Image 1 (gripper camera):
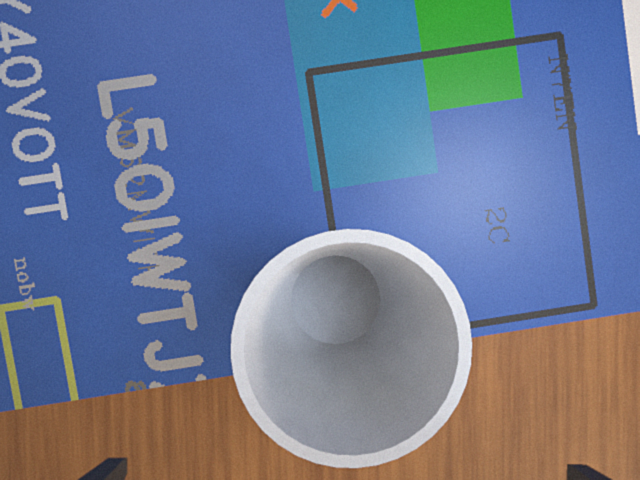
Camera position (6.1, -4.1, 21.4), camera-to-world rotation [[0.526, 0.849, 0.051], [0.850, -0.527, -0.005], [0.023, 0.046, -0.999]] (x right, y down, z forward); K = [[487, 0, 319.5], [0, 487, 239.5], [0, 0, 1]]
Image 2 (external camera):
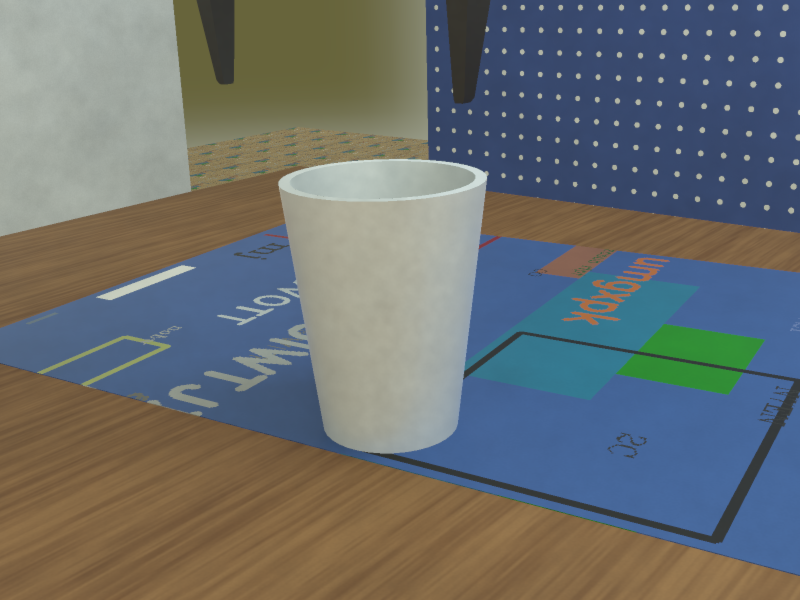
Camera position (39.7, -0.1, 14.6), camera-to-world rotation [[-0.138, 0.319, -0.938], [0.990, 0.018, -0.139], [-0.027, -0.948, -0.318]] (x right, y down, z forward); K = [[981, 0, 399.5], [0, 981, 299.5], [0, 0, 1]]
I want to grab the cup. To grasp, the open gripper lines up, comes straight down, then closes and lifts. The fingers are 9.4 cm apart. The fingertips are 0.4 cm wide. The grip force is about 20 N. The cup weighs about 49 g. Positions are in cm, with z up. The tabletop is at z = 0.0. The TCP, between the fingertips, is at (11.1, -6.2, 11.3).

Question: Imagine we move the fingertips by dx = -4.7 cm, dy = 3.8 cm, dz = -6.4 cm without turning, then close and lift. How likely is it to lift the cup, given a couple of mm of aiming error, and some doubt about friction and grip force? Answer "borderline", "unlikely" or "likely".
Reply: unlikely

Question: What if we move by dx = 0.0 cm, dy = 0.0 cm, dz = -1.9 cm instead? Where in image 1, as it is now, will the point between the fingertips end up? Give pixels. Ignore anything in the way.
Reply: (343, 429)

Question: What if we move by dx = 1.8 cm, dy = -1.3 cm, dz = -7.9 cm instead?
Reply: (326, 418)

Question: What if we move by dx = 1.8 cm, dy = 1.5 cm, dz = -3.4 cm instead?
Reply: (416, 432)

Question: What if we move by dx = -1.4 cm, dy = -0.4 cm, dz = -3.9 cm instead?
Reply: (301, 369)
